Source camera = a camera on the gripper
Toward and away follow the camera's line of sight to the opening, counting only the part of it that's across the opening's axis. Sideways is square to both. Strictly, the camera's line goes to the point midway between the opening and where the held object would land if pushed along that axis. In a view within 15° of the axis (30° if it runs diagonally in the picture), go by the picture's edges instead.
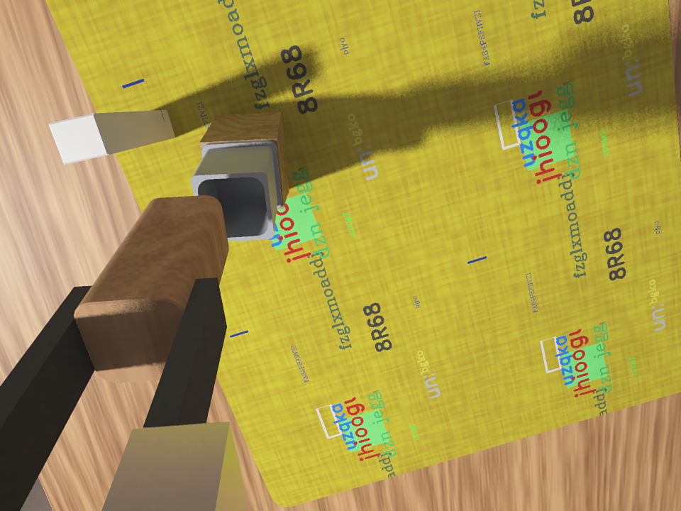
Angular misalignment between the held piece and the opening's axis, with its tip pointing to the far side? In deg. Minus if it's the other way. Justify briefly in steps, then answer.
Tip at x=189, y=229
50 mm back along its center line: x=150, y=315
If it were straight, that would be at x=150, y=315
The difference has a component of 0.0 px to the near side
At about 2.93 px/mm, that's 0.0 / 2.93 = 0.0 mm
Its tail end leans asin(0.0 / 50) = 0° that way
Answer: 0
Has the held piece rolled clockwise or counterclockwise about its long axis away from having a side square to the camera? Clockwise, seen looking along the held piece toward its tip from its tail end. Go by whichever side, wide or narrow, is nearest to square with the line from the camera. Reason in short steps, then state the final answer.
Across its tip, its midline runs from x=154, y=231 to x=224, y=227
Square to the camera, that would run from x=155, y=214 to x=222, y=243
So it's rolled about 31° counterclockwise
Answer: counterclockwise
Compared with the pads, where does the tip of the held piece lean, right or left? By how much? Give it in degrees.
0°
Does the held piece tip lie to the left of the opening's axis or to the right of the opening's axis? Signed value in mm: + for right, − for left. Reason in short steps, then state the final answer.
Tip at x=189, y=229, opening at x=233, y=208
Gap along the axis ≈ 26.3 mm
Pushed straight in, it lands at x=202, y=199
Its miss has a component of 32.2 px left
Scale that way ≈ 2.53 px/mm
Offset = 32.2 / 2.53 = 12.7 mm
Answer: -12.7
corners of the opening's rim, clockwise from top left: x=195, y=180, x=262, y=176, x=269, y=235, x=206, y=238
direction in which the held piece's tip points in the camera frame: [-0.07, -0.50, 0.86]
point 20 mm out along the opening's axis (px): x=227, y=230
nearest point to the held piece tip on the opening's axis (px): x=224, y=238
